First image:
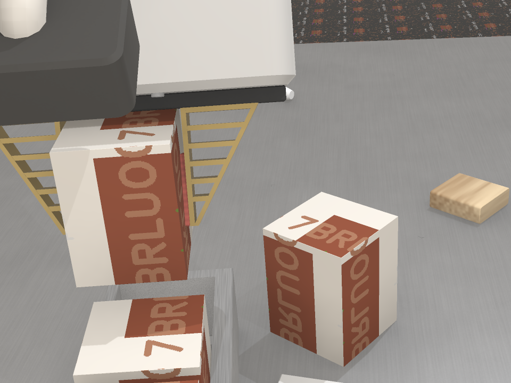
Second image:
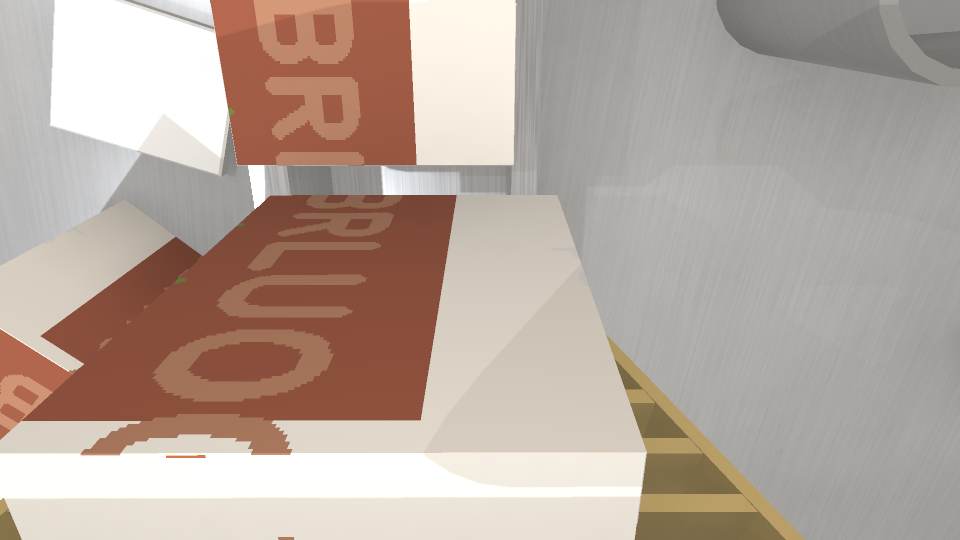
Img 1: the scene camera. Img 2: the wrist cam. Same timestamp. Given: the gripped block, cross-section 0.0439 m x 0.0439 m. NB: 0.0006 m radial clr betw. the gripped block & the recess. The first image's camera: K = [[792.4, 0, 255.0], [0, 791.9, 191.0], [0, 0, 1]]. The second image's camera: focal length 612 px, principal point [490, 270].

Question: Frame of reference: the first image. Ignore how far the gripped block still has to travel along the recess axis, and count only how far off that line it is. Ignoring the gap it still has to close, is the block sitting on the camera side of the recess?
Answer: Yes
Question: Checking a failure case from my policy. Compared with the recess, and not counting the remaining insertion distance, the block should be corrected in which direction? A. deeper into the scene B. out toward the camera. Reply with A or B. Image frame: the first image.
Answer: A
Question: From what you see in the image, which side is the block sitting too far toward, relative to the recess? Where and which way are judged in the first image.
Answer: The left
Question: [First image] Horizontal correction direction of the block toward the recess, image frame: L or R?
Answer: R
